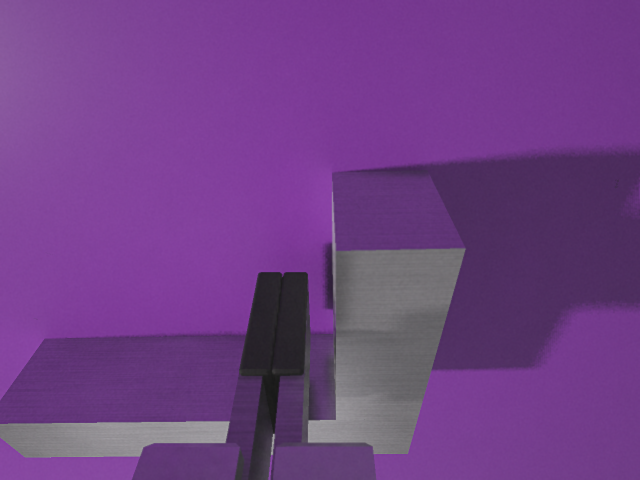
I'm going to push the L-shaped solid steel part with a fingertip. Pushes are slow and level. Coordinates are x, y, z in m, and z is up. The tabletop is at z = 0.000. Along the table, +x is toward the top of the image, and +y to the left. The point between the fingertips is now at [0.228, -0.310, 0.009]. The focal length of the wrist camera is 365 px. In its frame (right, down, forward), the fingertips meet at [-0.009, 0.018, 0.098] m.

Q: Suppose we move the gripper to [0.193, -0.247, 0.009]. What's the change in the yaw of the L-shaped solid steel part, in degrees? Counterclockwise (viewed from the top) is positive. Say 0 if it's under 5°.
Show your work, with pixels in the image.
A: The push goes from [286, 306] to [102, 378].
In the image, it goes mostly left.
The center of mass is at [262, 368]. Projected to the push's height, it's at [264, 355].
The push's line passes above the center of mass.
Pushing left, above the center of mass, turns it counterclockwise.
Answer: 12

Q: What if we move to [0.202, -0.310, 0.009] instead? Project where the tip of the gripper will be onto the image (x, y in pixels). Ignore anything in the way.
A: [291, 362]

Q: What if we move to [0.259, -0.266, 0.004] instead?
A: [86, 199]
